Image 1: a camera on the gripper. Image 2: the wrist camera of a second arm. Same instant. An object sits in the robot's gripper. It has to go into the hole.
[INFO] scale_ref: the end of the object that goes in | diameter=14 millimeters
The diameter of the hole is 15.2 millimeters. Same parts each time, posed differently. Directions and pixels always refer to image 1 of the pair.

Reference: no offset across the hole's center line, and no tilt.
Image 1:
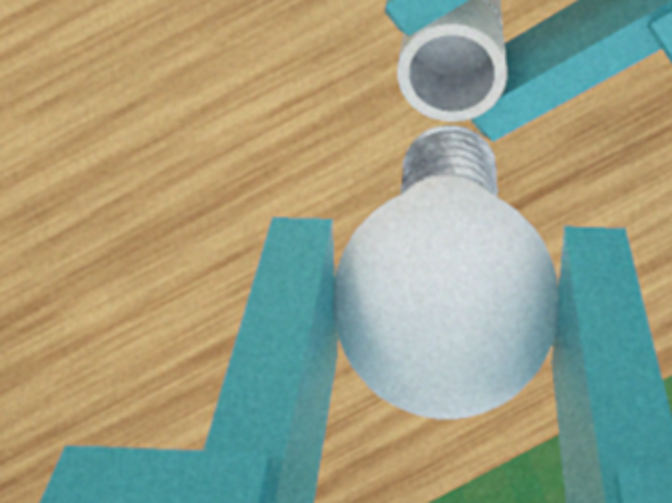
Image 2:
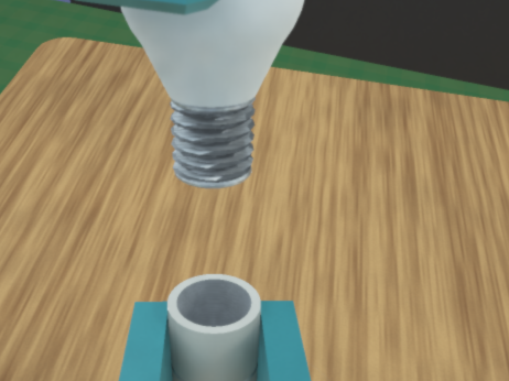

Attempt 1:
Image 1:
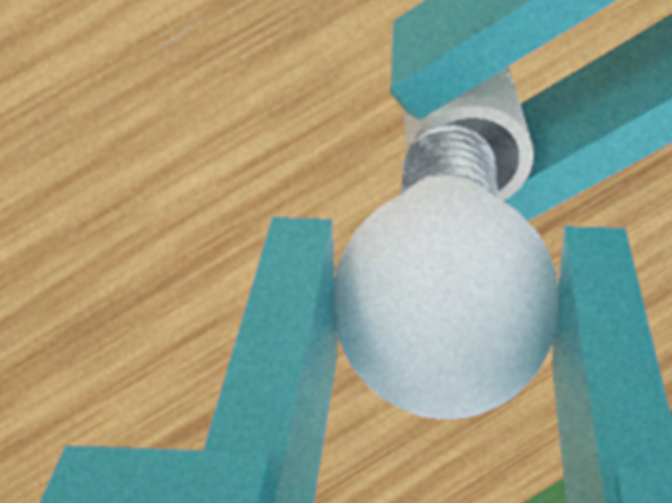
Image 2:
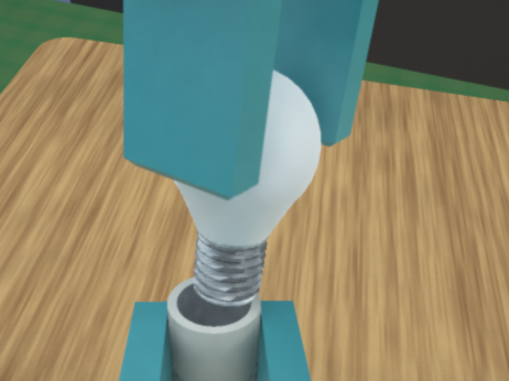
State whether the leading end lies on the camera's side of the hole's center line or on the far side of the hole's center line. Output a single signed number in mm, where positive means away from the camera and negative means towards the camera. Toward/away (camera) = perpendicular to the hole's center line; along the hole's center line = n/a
-1.3
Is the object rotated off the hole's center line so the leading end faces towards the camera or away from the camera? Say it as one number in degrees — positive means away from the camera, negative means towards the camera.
3
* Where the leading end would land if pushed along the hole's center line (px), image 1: (448, 156)

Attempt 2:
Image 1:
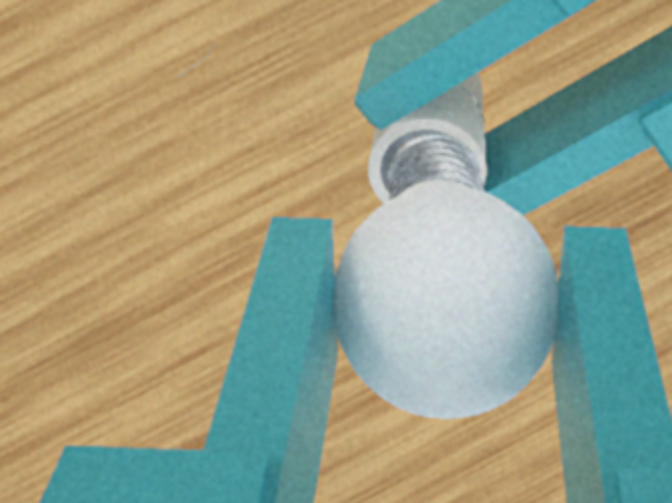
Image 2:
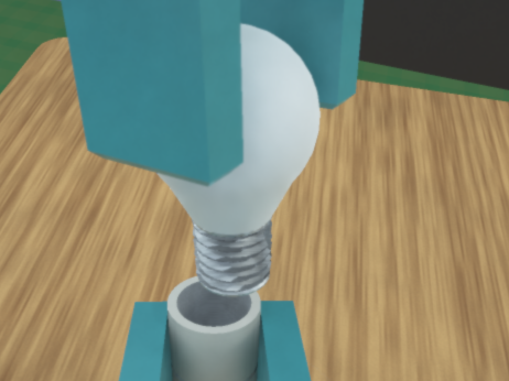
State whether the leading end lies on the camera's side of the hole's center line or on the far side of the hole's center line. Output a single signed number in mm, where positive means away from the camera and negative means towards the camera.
-5.6
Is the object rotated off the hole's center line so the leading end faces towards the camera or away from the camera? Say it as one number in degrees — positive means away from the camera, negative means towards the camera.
0
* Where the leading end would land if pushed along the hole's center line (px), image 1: (435, 140)

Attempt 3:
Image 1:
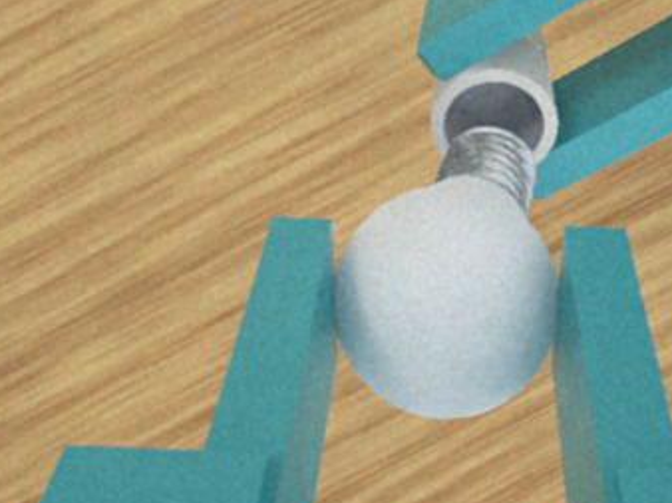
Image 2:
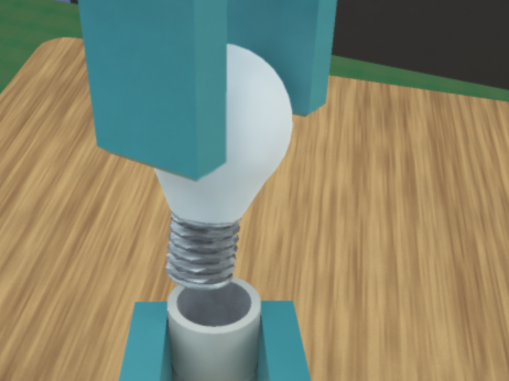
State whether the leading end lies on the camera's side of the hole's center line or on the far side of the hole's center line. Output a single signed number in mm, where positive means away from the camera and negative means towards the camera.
3.8
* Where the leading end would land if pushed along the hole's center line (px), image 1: (490, 147)

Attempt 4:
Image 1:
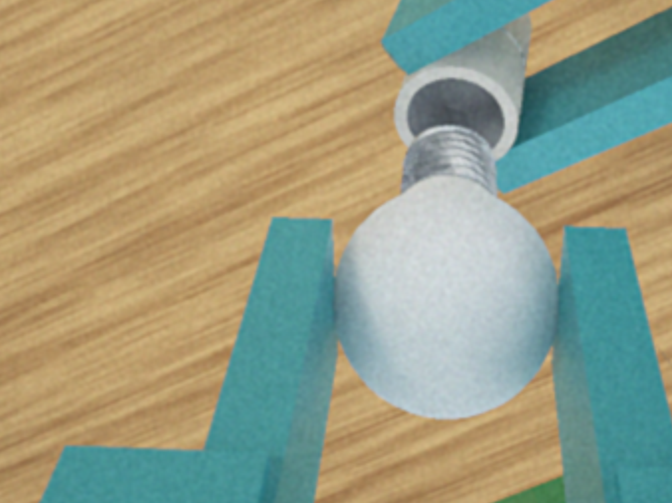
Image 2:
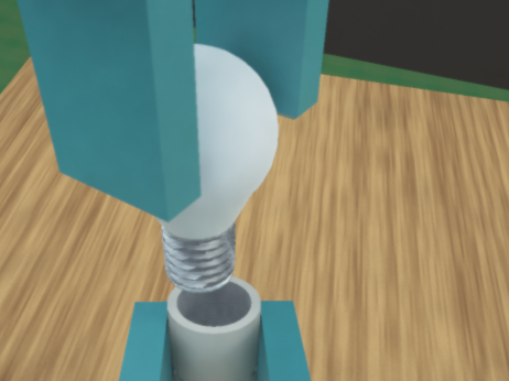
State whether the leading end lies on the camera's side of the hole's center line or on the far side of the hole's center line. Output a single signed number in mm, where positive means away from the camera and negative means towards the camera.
3.1
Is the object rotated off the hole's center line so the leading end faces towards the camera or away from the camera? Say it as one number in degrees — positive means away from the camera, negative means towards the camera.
5
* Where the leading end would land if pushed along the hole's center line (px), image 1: (455, 137)

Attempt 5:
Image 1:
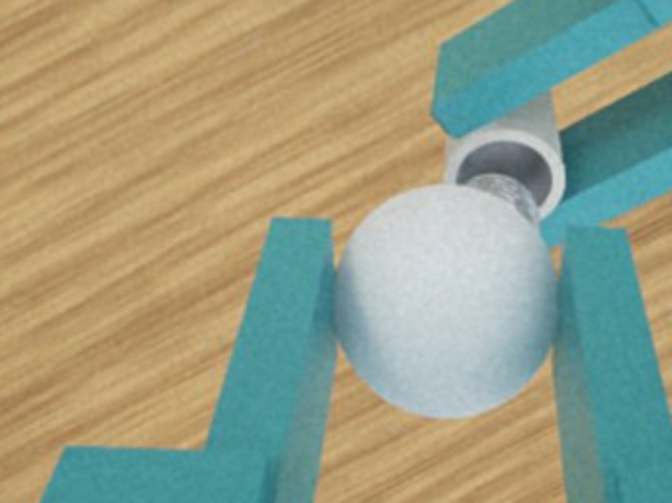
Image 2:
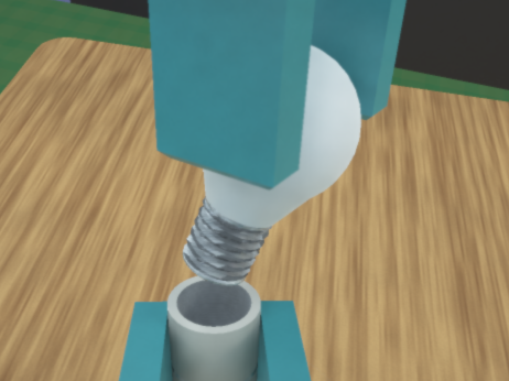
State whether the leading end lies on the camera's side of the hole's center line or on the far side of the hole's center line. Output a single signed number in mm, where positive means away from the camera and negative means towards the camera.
0.9
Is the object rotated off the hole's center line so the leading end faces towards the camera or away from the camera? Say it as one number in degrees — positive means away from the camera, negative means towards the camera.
18
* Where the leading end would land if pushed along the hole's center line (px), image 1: (494, 186)
